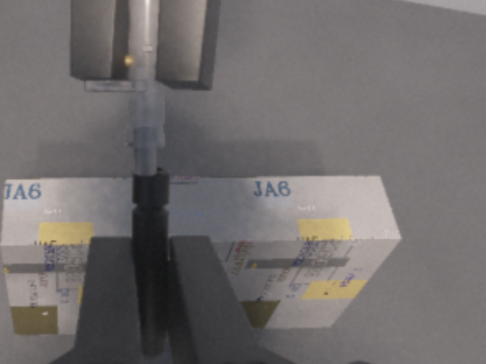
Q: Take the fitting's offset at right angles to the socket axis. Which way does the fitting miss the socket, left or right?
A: left

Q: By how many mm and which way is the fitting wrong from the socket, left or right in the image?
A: 1 mm left

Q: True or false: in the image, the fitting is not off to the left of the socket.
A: False

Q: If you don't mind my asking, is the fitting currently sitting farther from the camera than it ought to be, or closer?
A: closer

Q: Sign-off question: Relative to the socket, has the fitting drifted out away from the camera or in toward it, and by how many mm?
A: In toward the camera, 4 mm
